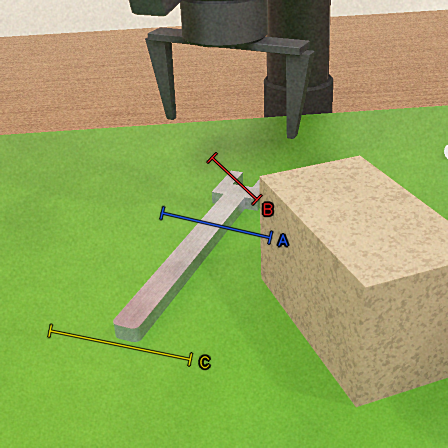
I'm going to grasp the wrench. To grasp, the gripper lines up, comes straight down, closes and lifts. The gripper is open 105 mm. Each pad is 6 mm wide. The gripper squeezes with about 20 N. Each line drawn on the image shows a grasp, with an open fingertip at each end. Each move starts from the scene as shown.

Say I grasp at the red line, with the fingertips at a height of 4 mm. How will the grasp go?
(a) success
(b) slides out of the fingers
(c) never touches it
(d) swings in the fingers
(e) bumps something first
e

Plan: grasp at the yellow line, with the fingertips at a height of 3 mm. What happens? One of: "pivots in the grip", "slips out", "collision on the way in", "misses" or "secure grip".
misses

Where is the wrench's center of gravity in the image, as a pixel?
(205, 236)
